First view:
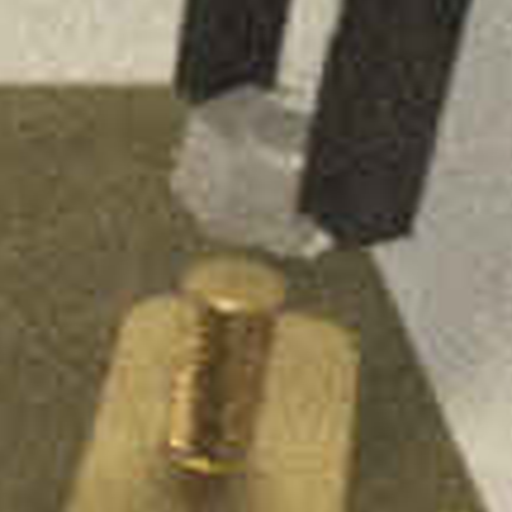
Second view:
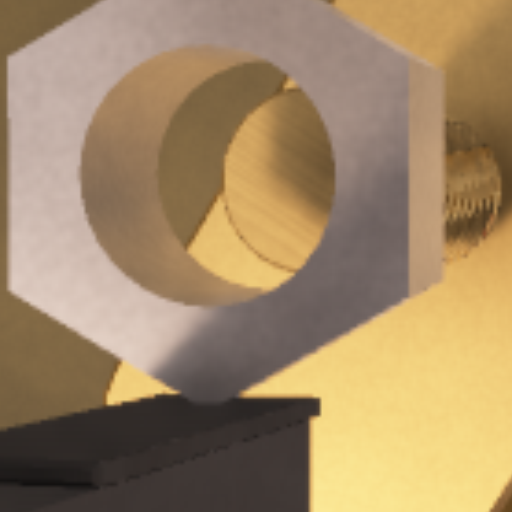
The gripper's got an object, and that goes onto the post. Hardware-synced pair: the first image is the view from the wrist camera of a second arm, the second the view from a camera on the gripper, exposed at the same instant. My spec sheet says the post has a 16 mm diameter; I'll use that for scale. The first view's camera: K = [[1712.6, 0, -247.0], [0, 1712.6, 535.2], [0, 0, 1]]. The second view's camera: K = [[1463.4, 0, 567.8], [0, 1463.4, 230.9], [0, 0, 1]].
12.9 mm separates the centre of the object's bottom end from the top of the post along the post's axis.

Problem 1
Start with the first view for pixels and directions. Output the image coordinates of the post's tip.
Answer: (235, 281)

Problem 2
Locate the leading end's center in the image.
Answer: (262, 208)

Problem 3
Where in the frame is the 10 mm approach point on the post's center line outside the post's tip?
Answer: (245, 227)

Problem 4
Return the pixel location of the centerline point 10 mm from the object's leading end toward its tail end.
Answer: (282, 151)

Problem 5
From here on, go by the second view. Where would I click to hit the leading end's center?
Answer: (268, 175)

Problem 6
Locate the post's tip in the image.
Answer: (306, 179)

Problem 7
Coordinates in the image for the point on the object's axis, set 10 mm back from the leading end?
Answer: (224, 176)

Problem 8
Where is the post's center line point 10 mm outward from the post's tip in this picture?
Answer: (255, 175)

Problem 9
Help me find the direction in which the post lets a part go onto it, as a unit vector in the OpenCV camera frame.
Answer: [0.21, 0.00, 0.98]

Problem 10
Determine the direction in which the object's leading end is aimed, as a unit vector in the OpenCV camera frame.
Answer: [0.08, -0.04, 1.00]

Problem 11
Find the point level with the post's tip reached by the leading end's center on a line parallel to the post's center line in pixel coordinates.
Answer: (334, 181)

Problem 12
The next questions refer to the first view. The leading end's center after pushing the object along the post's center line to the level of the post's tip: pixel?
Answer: (249, 279)

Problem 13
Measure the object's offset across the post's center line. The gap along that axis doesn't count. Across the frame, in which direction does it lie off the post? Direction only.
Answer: right
